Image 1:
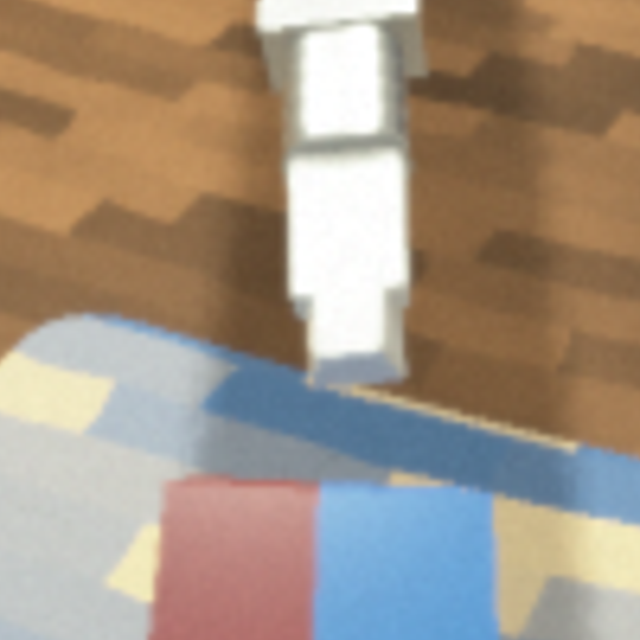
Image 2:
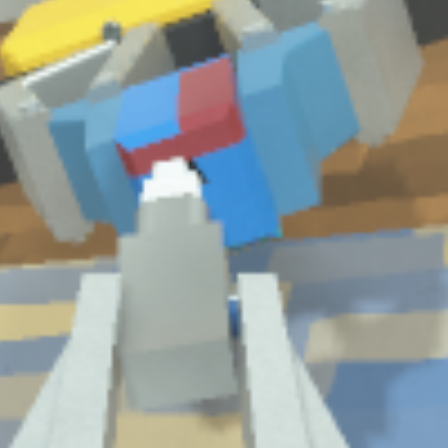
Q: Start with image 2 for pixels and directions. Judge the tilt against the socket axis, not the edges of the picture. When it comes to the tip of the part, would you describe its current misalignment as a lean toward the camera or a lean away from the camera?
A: Away
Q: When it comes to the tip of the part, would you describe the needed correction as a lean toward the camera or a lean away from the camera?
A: Toward
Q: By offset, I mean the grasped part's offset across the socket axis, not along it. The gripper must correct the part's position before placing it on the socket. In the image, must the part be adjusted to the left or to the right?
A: To the right
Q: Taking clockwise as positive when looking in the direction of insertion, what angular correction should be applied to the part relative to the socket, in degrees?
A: -10°
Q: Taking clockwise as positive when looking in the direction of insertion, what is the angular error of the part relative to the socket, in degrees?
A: 10°
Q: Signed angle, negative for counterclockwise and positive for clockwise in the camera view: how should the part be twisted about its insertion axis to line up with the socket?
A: -10°
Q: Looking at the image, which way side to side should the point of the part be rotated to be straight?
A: Right
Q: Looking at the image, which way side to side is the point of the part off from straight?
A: Left
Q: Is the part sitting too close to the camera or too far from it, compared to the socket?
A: Too close
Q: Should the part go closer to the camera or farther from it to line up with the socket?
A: Farther
